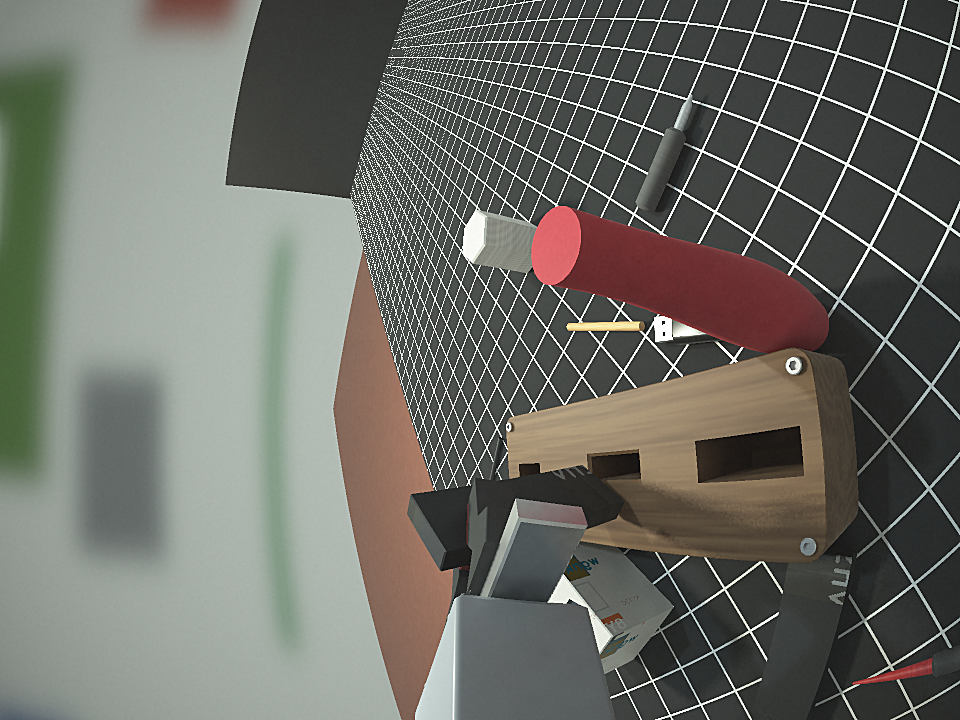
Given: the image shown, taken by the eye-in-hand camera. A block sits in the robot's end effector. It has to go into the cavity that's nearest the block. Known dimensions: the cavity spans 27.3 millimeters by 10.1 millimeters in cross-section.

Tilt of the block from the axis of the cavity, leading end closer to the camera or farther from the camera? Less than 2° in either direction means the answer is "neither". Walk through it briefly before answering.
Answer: If it were straight, the block would be seen about 47° from end-on
It's seen about 44° from end-on
Its rear end leans 47 - 44 = 3° closer to the camera, so its leading end points farther from the camera
=> farther

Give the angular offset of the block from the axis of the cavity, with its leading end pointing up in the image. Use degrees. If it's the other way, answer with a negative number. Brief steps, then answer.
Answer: Leading end at (599, 491)
50 mm back along its center line: (498, 516)
If it were straight, that would be at (491, 508)
The difference has a component of 9.0 px down in the image
At about 2.92 px/mm, that's 9.0 / 2.92 = 3.1 mm
Its rear end leans asin(3.1 / 50) = 4° that way, so its leading end points up in the image
=> 4

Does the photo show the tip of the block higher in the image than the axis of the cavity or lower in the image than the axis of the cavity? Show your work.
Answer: Leading end at (599, 491), cavity at (612, 467)
Gap along the axis ≈ 2.6 mm
Pushed straight in, it lands at (604, 490)
Its miss has a component of 20.8 px down in the image
Scale that way ≈ 2.45 px/mm
Offset = 20.8 / 2.45 = 8.5 mm
=> lower

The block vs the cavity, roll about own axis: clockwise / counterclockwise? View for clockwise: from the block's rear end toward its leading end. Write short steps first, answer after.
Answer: Across its leading end, its midline runs from (580, 473) to (620, 509)
Matched to the cavity, that would run from (578, 490) to (623, 490)
So it's rolled about 36° clockwise
=> clockwise

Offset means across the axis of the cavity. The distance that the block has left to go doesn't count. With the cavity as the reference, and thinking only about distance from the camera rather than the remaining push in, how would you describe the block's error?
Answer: Further from the camera than the target

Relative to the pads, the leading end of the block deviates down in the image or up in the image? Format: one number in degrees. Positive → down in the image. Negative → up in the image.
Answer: 0

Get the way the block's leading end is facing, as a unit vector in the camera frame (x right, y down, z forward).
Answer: [0.85, 0.01, 0.53]

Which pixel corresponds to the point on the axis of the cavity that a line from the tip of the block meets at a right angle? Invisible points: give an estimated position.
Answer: (608, 468)

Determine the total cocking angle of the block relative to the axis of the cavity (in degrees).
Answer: 5
